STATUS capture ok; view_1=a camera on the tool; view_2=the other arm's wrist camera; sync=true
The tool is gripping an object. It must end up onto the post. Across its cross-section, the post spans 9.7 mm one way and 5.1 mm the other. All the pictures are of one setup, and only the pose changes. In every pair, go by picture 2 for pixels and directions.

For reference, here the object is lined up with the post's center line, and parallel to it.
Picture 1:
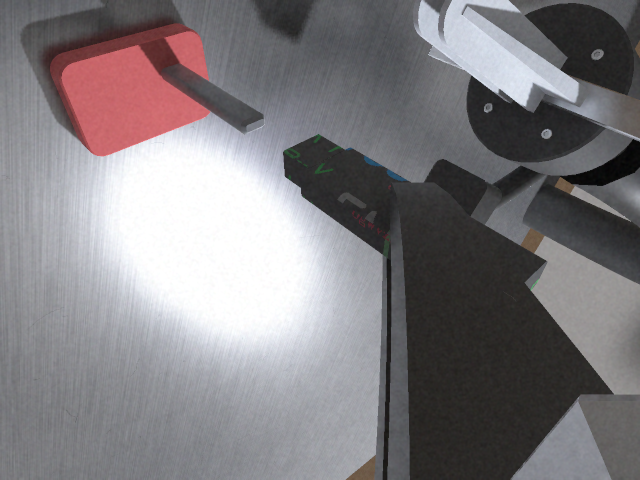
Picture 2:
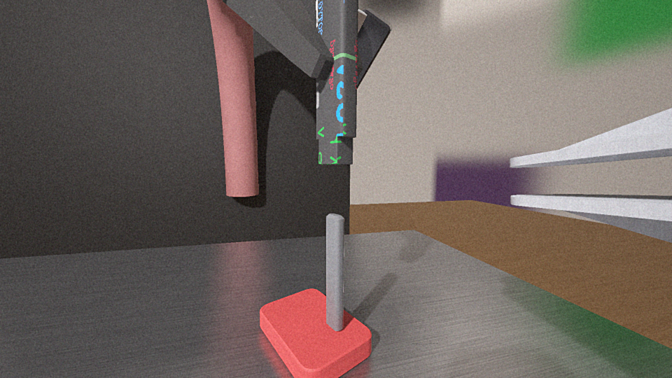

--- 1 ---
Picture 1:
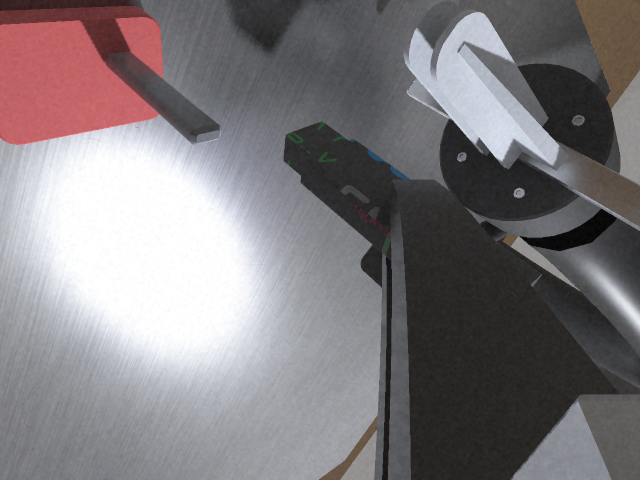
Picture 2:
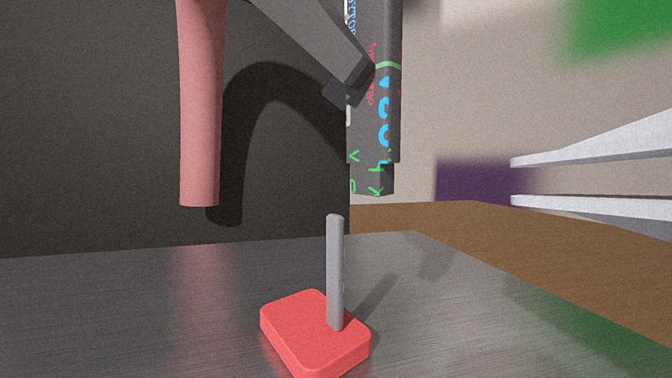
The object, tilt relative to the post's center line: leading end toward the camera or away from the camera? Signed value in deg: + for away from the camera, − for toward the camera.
2.0
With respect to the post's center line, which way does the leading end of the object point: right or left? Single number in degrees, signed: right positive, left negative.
1.3
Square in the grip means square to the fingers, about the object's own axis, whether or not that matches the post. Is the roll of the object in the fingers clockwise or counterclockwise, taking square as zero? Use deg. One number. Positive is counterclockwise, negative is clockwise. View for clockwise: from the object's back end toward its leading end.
-4.5
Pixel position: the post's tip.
[335, 214]

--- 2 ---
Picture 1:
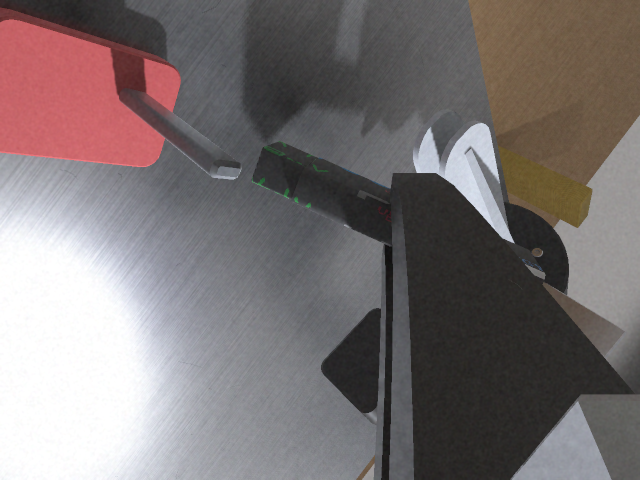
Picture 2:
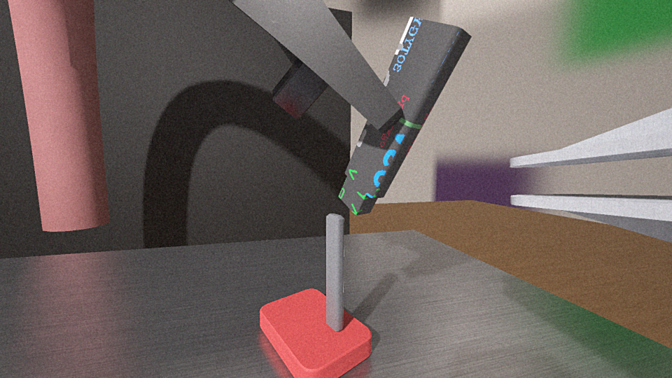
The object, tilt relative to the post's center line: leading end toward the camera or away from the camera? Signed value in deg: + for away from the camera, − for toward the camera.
24.2
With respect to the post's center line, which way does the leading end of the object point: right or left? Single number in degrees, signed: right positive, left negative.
-20.3
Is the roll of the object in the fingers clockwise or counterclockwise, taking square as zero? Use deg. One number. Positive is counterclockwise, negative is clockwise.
-26.1
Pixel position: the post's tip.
[335, 214]

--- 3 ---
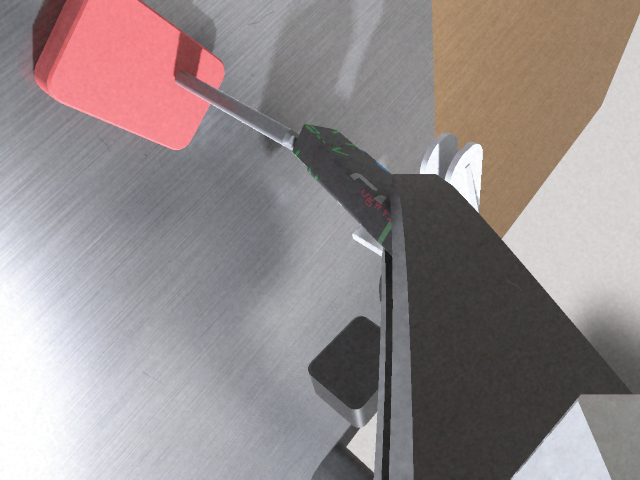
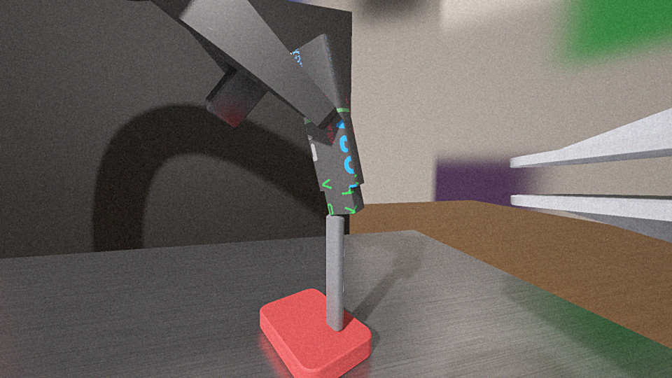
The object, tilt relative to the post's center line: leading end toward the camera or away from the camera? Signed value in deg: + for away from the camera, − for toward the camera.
2.0
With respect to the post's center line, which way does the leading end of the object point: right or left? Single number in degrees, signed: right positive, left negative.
12.6
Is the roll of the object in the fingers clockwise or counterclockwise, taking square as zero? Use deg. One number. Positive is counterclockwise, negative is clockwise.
-27.5
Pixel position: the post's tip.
[335, 214]

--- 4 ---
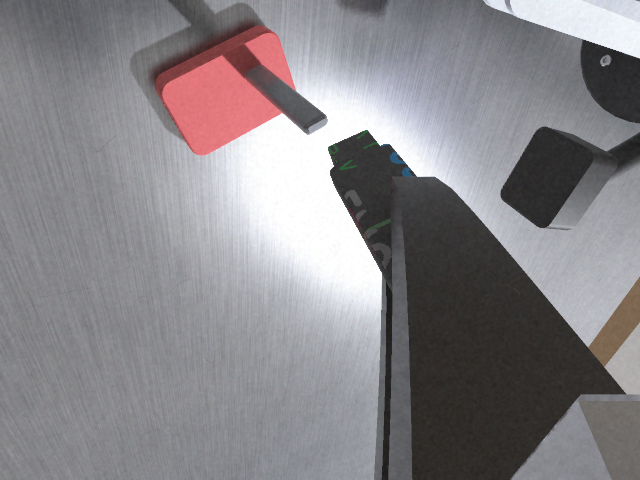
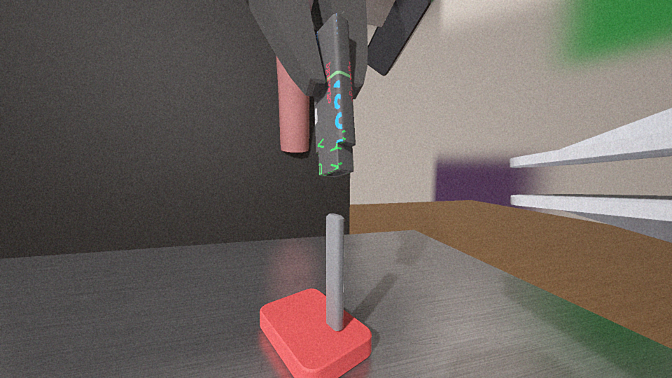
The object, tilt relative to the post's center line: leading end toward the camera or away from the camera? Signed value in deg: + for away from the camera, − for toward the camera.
-14.0
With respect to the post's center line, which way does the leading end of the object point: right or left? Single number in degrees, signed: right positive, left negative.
3.0
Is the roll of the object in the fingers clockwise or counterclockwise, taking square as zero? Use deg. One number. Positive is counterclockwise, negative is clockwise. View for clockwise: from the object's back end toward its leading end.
17.2
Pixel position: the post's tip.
[335, 214]

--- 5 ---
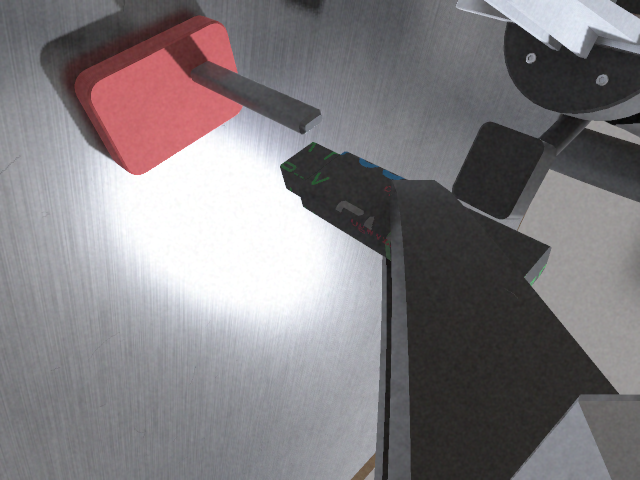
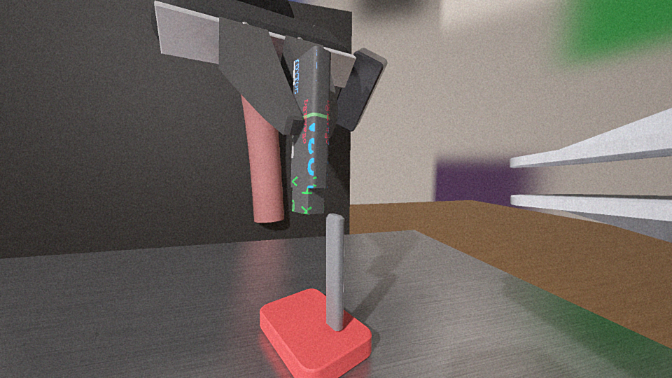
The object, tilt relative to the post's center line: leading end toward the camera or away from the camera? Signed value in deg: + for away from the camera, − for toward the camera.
-4.9
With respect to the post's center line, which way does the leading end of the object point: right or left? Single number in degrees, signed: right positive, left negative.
-1.6
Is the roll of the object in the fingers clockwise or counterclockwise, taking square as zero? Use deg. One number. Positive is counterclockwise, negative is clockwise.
8.8
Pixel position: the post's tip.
[335, 214]
